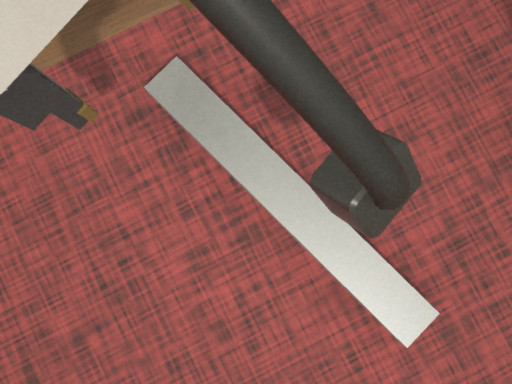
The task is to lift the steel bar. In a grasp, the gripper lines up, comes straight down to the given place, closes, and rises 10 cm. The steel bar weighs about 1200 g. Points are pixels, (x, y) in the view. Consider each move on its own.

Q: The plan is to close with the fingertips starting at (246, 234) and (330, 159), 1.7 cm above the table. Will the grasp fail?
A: No.

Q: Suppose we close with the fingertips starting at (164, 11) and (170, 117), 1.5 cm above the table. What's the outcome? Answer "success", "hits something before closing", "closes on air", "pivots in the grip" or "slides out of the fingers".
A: hits something before closing

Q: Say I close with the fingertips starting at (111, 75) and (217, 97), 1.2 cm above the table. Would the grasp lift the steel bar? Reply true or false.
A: false
